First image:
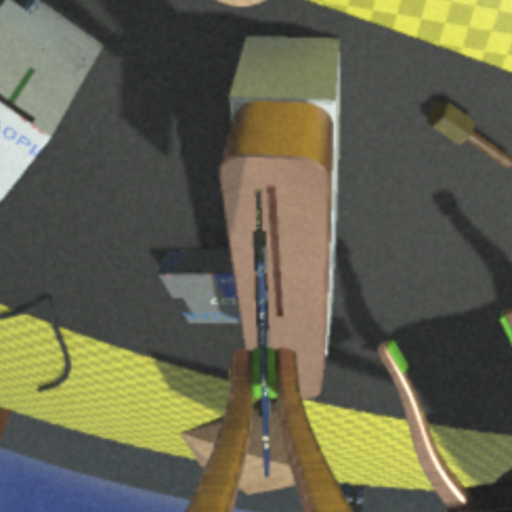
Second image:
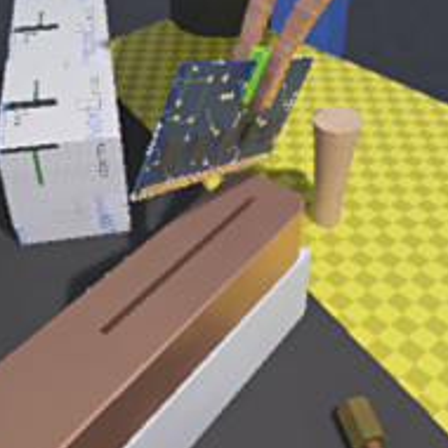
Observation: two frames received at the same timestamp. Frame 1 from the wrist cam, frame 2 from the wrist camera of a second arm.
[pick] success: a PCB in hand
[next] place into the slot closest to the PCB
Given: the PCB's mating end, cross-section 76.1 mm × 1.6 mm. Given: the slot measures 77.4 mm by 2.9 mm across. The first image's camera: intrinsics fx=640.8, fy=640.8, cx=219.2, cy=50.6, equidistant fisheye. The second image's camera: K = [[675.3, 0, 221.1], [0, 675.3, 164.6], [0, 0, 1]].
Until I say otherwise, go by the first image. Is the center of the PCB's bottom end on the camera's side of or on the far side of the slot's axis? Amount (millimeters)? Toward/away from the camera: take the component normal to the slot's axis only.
13.0 mm to the camera's side

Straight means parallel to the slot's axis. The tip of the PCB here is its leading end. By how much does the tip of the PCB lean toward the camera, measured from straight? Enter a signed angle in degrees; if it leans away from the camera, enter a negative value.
-23.9°

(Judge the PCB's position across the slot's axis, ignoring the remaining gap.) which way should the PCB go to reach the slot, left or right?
right

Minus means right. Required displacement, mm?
-2.4 mm

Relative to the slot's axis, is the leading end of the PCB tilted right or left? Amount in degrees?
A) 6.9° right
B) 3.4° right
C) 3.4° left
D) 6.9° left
D

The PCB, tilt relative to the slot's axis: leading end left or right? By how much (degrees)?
6.9° left

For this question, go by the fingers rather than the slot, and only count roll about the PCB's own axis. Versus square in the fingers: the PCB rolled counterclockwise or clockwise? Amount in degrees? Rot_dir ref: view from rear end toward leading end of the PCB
0.0°
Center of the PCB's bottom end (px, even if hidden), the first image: (261, 298)
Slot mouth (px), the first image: (276, 260)
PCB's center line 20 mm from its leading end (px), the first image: (263, 337)
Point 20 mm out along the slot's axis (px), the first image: (267, 307)
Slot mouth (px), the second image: (186, 257)
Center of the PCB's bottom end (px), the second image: (209, 177)
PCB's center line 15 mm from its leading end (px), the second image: (226, 136)
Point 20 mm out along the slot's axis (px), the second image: (184, 211)
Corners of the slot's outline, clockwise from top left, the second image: (100, 329), (250, 196), (256, 199), (107, 334)
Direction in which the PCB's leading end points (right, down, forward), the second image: [-0.37, 0.85, 0.39]
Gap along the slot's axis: 25.0 mm
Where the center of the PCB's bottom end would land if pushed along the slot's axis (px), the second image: (210, 235)
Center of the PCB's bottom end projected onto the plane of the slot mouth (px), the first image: (272, 236)

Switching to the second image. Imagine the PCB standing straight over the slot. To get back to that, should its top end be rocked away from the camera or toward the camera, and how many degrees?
Toward the camera, 11.1 degrees.

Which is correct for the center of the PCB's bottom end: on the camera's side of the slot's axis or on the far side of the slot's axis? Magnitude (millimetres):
10.4 mm to the far side
